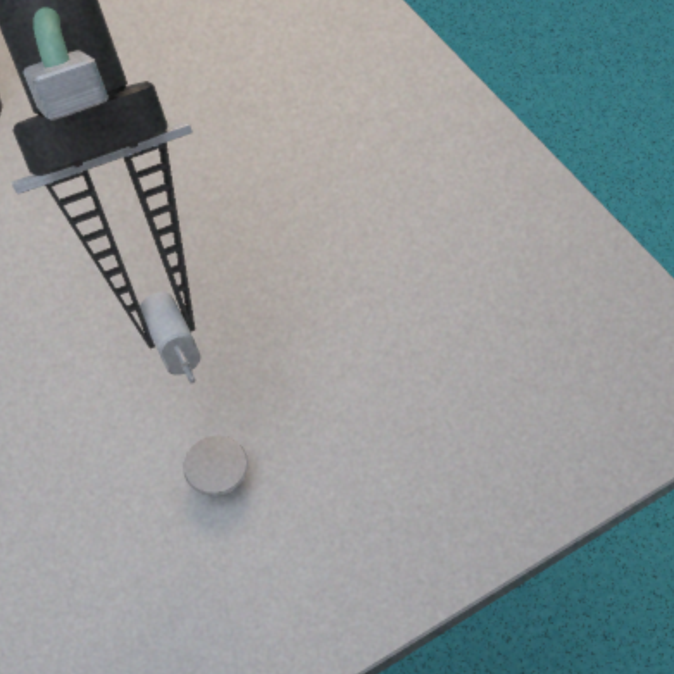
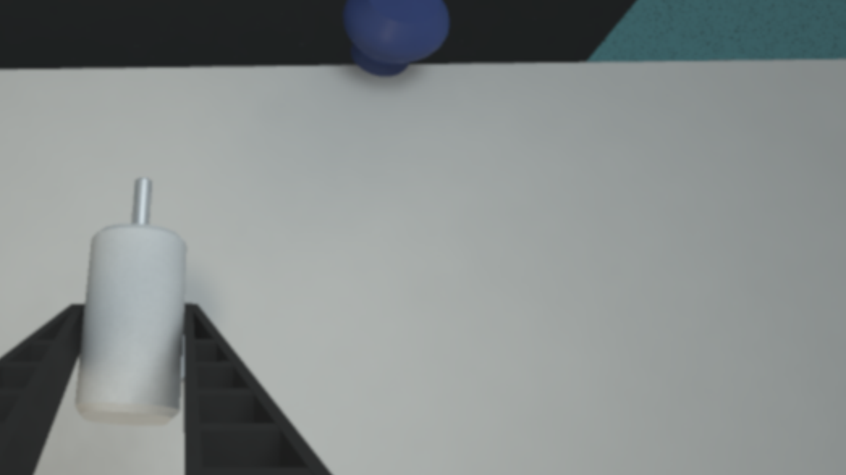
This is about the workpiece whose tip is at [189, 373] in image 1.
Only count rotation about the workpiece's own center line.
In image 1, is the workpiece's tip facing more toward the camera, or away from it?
Toward
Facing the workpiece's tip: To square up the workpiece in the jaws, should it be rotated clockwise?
Yes
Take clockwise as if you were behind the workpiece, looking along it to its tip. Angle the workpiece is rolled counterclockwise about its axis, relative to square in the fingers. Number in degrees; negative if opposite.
-6.0
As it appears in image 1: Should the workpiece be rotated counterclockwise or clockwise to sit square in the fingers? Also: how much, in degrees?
Clockwise, 6.0°
